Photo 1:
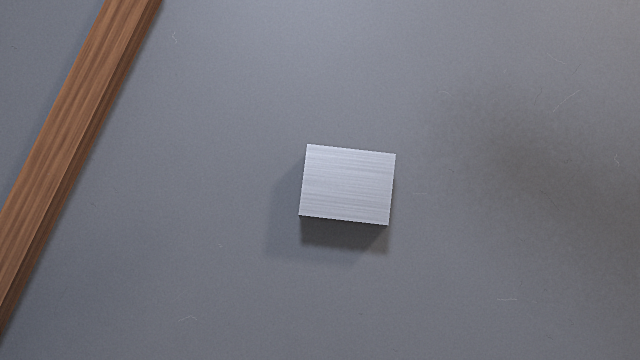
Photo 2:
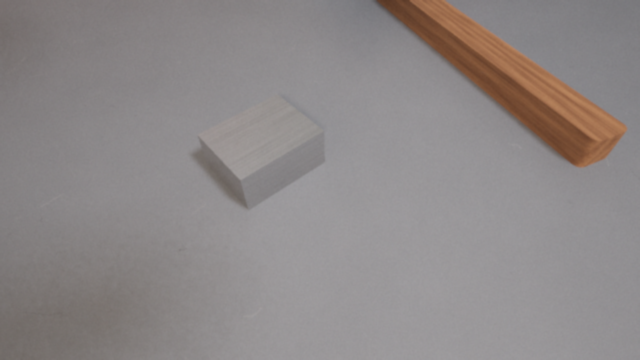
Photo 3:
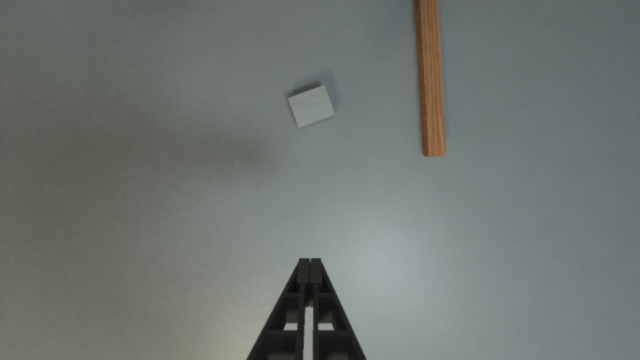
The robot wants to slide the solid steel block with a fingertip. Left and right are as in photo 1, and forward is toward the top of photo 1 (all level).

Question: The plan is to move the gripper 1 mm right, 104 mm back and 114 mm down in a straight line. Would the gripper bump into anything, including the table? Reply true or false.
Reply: false
